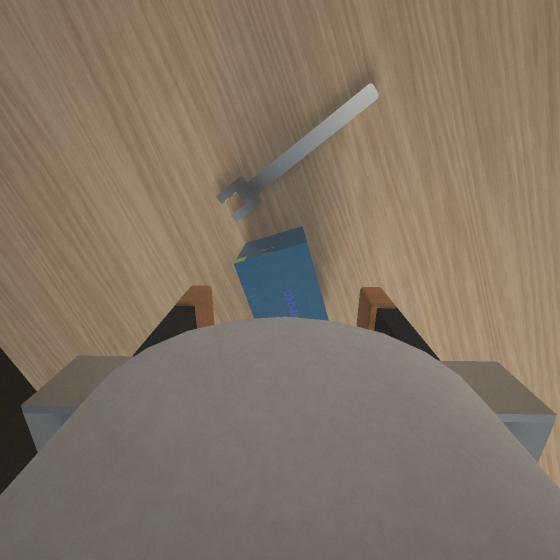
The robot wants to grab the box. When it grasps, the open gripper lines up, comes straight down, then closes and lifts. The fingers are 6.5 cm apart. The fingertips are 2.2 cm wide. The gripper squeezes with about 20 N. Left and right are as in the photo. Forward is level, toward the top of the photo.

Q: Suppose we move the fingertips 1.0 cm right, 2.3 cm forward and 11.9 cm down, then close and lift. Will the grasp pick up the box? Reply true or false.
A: false

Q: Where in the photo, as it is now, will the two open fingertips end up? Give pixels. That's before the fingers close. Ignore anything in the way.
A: (258, 220) and (338, 220)

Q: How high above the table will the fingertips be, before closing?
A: 4.2 cm
